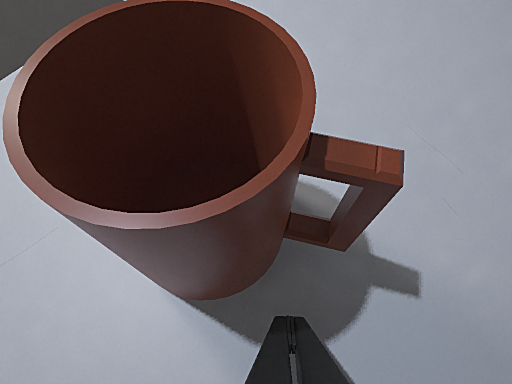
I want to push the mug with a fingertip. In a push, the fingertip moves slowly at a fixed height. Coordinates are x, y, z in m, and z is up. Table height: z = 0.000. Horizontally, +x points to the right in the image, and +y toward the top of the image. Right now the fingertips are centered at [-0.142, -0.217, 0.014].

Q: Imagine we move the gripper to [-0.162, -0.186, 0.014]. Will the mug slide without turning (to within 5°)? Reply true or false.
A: true
